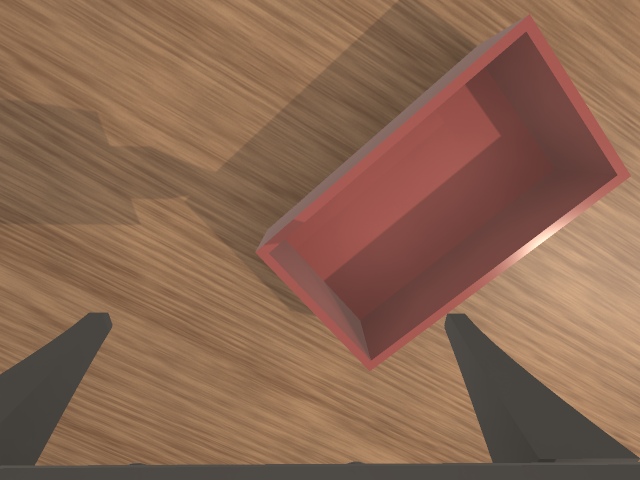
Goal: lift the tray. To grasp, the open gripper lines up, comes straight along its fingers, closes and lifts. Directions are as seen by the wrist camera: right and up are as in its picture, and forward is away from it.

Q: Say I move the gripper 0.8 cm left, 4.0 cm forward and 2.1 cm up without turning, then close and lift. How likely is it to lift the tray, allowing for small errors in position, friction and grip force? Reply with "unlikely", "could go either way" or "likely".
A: could go either way

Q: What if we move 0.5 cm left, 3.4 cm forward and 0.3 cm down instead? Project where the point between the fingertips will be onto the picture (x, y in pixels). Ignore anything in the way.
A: (275, 307)

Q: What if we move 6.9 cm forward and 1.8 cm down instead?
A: (295, 323)
